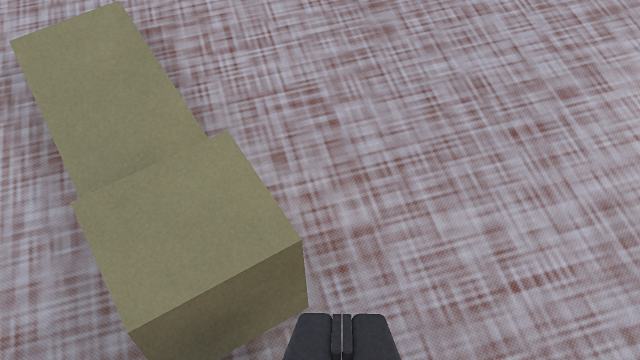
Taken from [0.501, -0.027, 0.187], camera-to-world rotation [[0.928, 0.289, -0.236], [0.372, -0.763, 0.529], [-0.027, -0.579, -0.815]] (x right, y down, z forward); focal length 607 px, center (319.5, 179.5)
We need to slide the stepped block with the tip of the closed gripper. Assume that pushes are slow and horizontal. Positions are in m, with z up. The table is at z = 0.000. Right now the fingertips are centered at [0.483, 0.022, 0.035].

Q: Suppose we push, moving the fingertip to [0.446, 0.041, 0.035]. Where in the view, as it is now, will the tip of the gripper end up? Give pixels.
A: [243, 250]

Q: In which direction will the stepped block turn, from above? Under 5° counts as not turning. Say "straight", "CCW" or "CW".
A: straight

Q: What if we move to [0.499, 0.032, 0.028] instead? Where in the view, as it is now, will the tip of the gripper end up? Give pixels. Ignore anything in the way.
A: [410, 353]
